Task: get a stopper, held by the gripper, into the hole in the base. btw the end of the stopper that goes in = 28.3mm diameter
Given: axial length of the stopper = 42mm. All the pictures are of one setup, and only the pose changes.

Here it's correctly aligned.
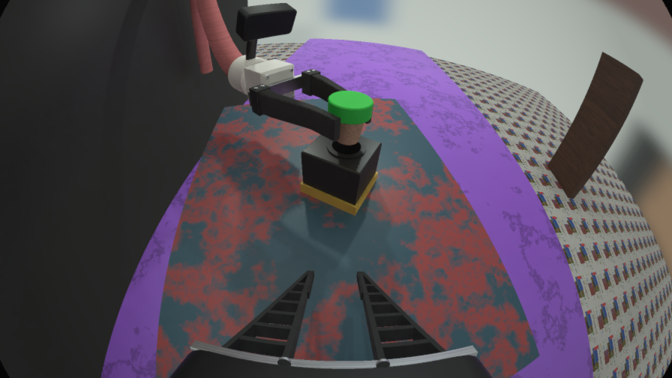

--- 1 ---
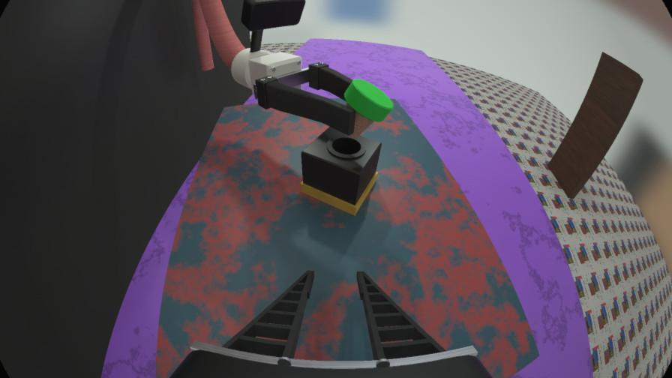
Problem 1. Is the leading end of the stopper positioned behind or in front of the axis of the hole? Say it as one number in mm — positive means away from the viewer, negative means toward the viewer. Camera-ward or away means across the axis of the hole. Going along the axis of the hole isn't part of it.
-10

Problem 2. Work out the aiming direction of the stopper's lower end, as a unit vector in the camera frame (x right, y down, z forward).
[-0.48, 0.58, 0.66]

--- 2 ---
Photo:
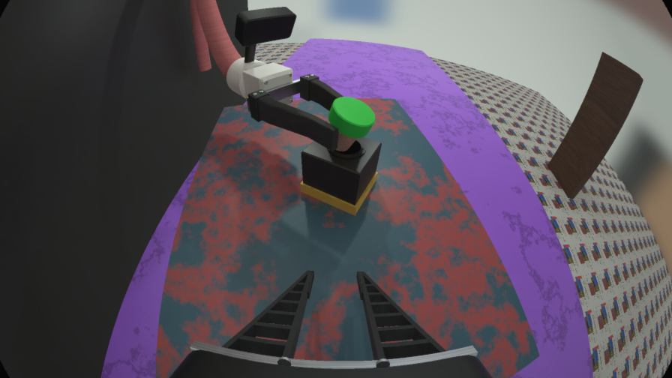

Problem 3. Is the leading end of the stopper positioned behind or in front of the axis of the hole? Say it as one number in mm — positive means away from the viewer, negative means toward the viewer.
-1

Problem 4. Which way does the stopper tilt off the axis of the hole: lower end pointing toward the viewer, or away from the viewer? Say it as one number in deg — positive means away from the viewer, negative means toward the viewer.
8

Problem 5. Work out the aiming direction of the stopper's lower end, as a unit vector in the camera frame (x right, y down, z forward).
[-0.33, 0.53, 0.78]

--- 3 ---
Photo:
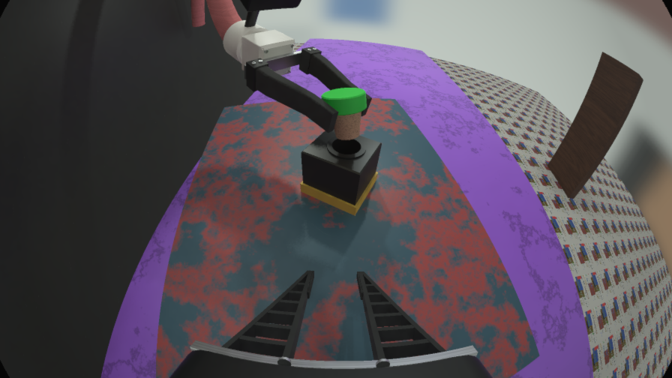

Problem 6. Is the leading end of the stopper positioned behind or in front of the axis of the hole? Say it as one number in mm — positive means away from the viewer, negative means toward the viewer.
0

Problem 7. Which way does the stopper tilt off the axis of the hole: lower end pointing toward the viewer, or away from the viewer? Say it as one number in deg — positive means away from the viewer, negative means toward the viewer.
-8

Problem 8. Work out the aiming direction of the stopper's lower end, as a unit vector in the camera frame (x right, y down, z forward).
[0.12, 0.79, 0.60]

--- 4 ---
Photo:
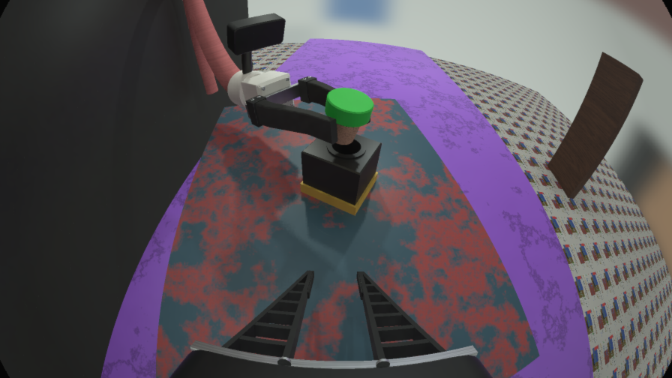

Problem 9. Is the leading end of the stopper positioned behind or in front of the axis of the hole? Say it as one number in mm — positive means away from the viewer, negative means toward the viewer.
-5

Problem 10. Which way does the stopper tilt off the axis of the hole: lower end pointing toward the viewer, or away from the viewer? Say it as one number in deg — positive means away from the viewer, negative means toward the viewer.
6

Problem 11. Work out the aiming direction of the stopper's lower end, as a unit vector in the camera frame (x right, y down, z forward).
[-0.17, 0.59, 0.79]

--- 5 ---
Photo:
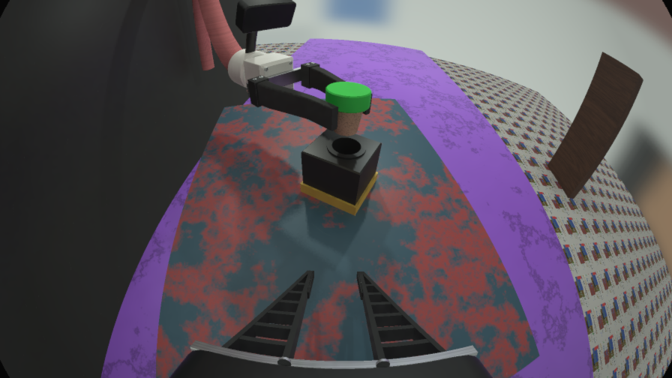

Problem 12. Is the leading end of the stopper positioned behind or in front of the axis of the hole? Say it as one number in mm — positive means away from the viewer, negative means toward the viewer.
2

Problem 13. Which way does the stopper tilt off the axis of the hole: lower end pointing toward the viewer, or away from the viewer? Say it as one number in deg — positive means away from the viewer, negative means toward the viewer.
-2

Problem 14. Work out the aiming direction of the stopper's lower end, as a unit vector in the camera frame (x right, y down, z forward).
[-0.05, 0.72, 0.70]
